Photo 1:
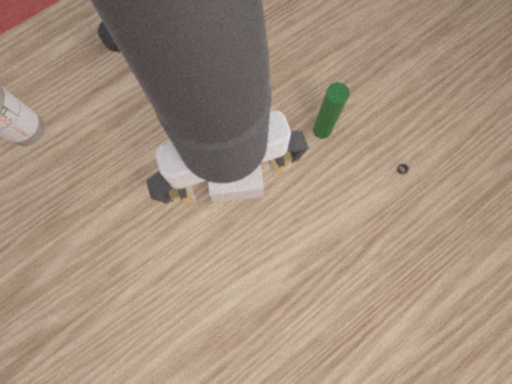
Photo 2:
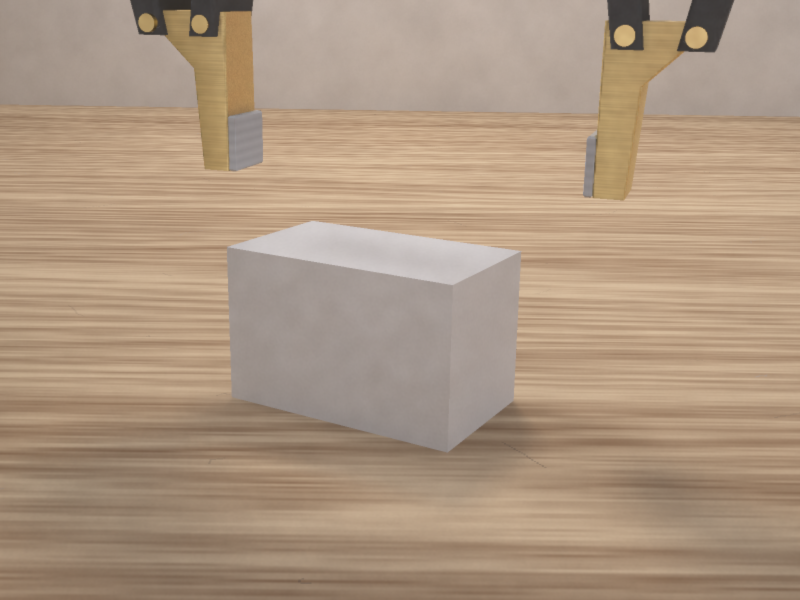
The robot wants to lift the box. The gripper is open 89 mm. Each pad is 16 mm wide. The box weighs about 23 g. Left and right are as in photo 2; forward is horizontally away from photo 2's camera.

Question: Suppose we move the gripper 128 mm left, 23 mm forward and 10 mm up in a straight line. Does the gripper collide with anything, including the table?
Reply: No
